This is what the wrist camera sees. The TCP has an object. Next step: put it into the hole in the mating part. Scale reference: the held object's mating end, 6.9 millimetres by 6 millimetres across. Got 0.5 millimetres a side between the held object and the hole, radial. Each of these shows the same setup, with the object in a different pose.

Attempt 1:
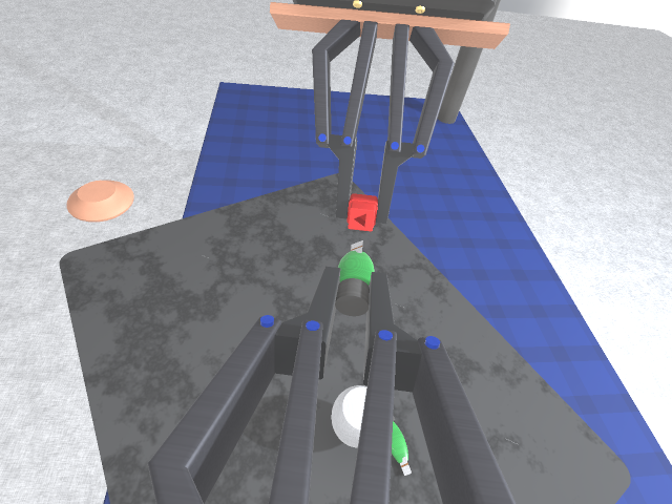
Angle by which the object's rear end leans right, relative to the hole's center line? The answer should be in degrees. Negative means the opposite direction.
0
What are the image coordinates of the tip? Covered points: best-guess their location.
(358, 245)

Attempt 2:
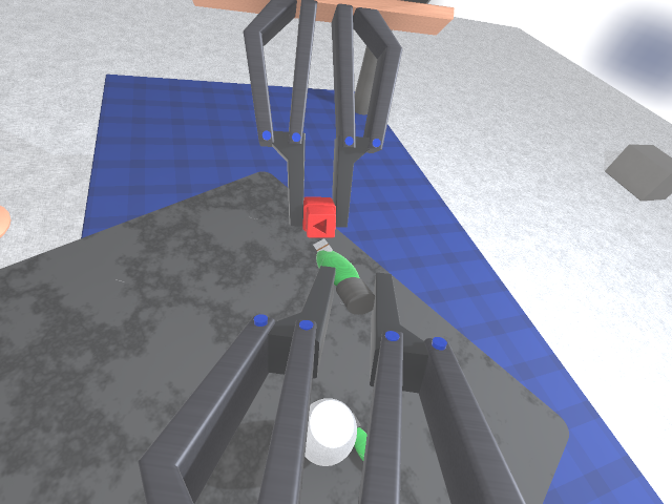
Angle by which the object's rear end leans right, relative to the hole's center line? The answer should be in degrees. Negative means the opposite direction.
11
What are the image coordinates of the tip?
(319, 244)

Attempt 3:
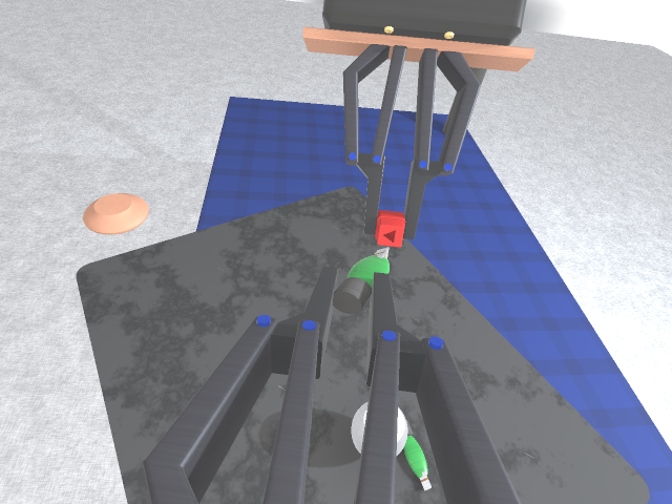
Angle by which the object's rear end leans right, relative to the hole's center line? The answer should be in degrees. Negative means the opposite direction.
-17
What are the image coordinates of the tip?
(384, 251)

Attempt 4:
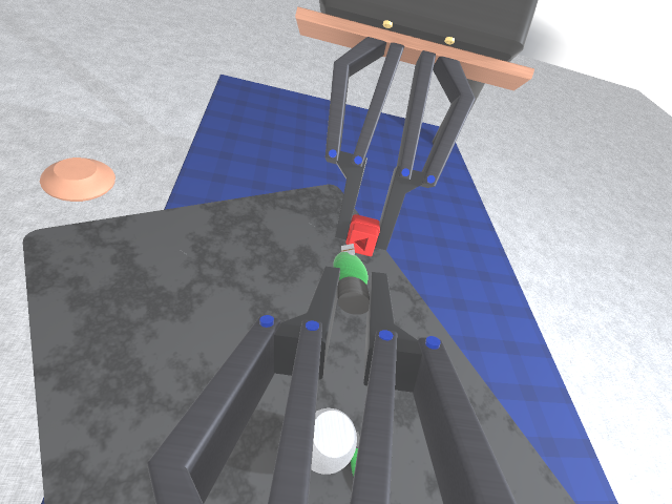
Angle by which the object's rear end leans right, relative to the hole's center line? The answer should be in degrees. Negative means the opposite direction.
6
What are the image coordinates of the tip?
(347, 247)

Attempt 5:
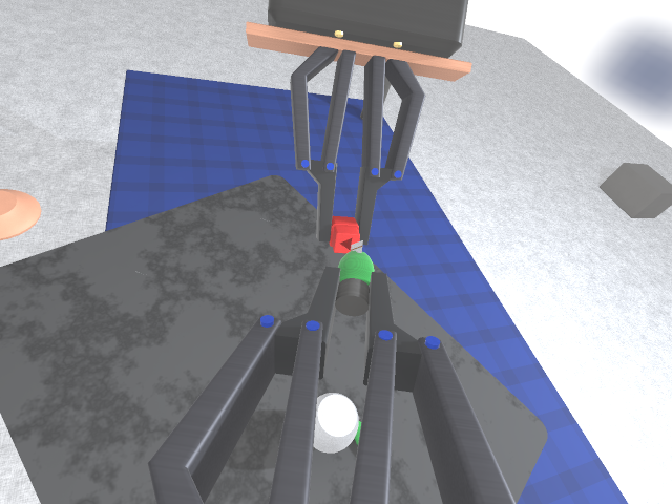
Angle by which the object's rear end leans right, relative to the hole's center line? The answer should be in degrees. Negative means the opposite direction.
-12
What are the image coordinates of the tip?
(358, 245)

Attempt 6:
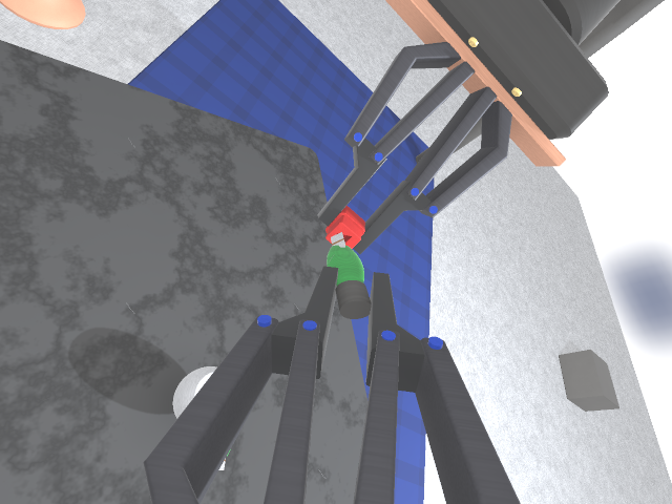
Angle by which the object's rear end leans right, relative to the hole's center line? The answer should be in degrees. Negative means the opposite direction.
14
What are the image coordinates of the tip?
(337, 237)

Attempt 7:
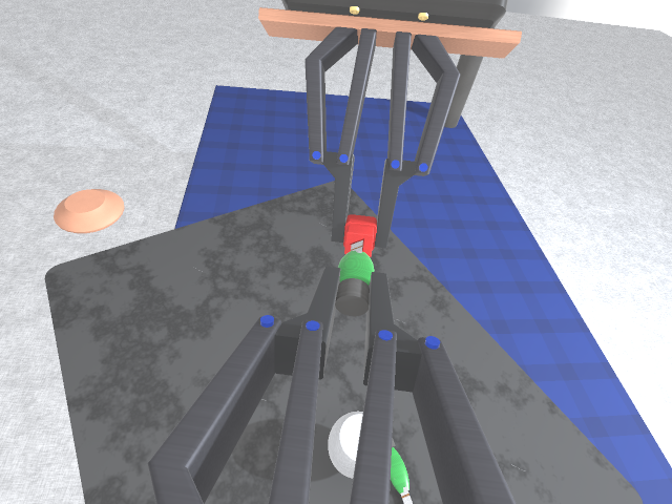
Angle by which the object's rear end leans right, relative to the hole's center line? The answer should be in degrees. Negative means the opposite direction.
0
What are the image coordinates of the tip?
(358, 245)

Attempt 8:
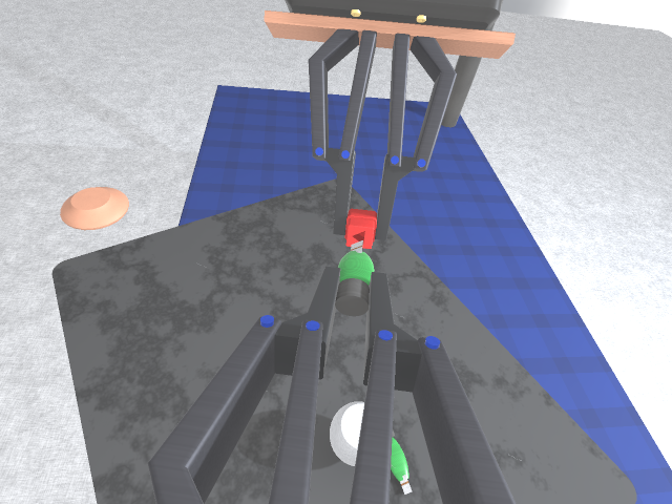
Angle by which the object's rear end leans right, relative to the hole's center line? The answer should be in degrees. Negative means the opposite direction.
0
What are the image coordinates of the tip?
(358, 245)
